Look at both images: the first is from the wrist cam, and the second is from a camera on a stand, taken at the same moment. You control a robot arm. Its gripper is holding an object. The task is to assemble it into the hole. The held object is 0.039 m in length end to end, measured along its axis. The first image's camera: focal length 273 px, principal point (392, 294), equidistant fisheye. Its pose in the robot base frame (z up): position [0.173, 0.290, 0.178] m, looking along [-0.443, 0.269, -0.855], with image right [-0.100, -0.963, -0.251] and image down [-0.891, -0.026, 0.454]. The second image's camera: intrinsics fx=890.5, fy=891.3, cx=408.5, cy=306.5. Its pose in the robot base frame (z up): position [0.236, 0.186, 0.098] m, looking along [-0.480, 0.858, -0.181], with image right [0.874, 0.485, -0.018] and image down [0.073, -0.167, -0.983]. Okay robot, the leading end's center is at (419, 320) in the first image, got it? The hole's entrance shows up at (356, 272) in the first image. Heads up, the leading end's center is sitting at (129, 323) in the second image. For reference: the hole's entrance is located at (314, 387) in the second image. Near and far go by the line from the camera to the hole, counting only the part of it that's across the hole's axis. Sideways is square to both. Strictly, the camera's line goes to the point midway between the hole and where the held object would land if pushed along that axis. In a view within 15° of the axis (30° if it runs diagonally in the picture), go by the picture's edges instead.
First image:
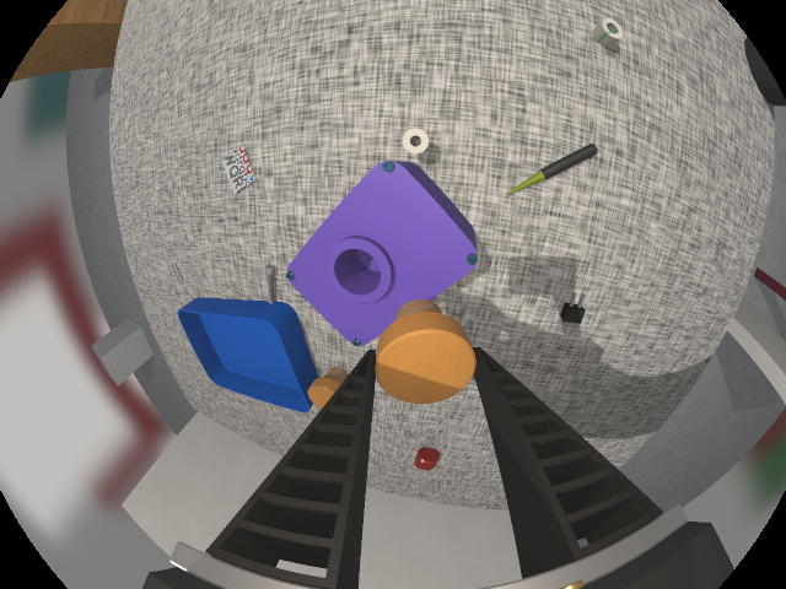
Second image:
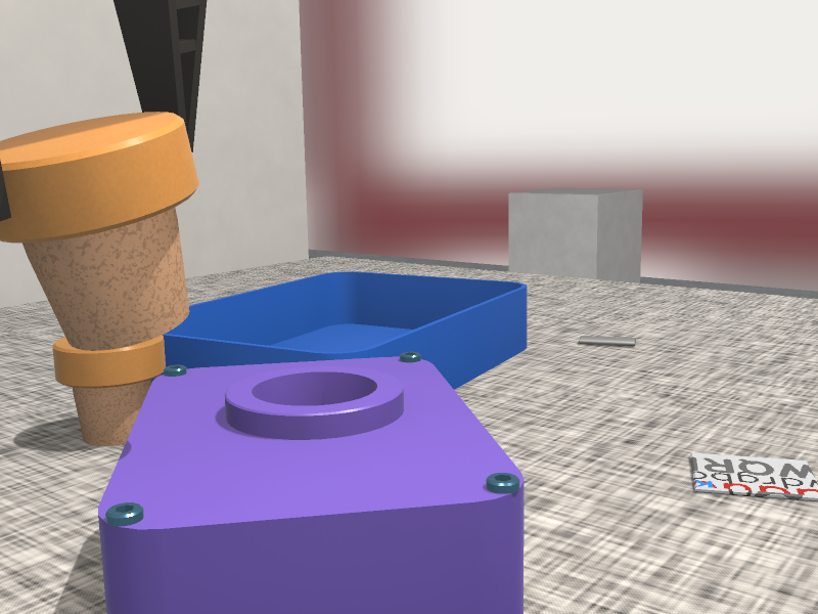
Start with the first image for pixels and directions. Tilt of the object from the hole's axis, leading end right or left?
left

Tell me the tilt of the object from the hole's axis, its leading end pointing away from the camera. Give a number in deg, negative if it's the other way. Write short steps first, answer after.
Leading end at (419, 320)
30 mm back along its center line: (424, 358)
If it were straight, that would be at (406, 358)
The difference has a component of 7.1 px toward the camera
At about 1.84 px/mm, that's 7.1 / 1.84 = 3.9 mm
Its rear end leans asin(3.9 / 30) = 7° that way, so its leading end points away from the camera
Answer: +7

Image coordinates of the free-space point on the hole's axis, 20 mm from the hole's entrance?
(343, 287)

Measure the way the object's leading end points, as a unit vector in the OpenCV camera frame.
[0.01, -0.45, 0.89]

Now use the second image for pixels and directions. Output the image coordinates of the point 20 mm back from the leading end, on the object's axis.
(102, 231)

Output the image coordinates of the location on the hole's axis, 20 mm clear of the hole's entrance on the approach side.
(311, 304)

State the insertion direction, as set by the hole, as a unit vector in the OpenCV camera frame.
[0.02, 0.98, 0.18]

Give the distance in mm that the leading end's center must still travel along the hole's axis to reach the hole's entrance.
21.5 mm

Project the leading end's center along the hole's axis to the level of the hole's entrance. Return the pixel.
(137, 425)

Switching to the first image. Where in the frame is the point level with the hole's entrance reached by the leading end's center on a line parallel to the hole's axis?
(425, 300)
